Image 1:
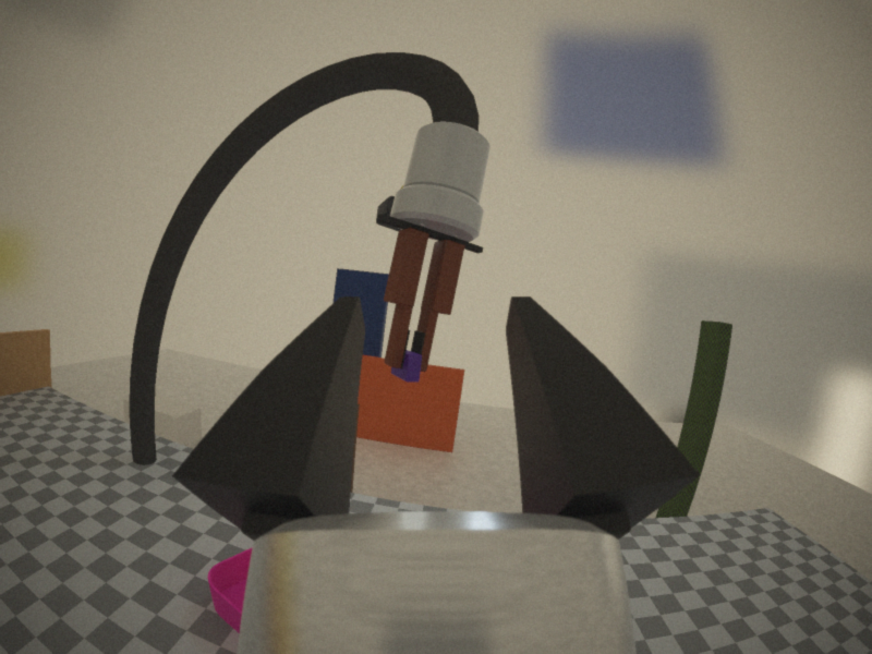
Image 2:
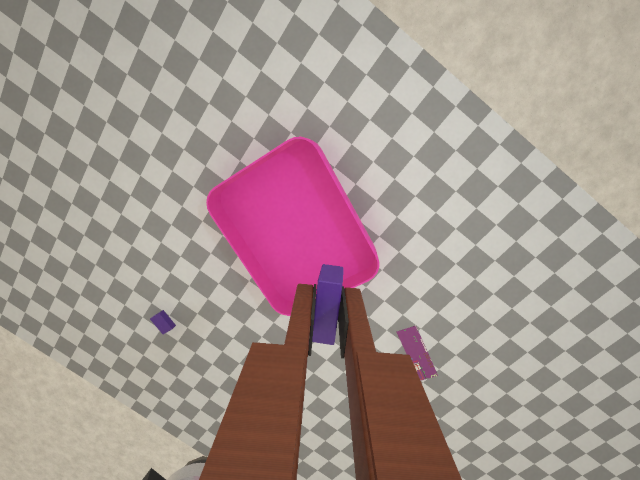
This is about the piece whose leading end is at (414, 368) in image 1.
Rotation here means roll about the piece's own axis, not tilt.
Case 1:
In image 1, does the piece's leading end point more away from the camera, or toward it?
toward
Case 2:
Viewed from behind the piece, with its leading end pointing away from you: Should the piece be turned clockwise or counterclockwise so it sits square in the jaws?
counterclockwise
